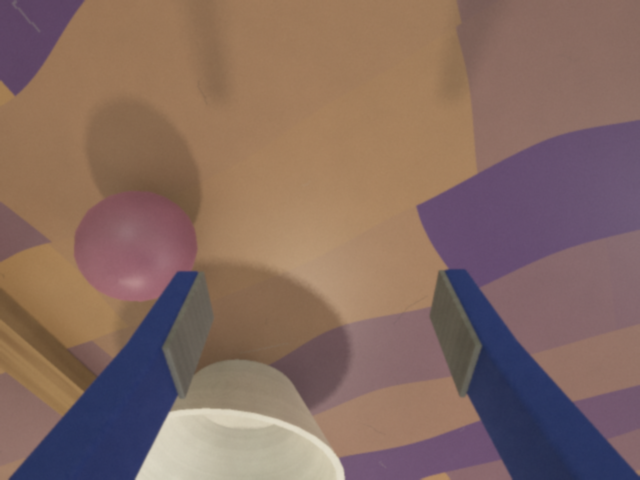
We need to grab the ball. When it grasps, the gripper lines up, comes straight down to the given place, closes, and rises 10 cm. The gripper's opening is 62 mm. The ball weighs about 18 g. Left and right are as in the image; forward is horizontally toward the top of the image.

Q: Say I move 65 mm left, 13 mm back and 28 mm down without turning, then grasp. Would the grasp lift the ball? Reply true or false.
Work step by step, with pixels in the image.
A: Open fingertips: (54, 272) and (225, 271)
Their height above the table: 22 mm
Way in: clear.
The fingers overlap it by 16 mm from their tips.
Width at the pads: 36 mm
Once gripped, the pads press on it about 10° from head-on.
Weight: about 18 g
Center of mass: (139, 245), 9 mm horizontally from the middle of where it's gripped
The pads can hold that.
Answer: true

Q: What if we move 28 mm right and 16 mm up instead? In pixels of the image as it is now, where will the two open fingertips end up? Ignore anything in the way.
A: (308, 337) and (567, 336)
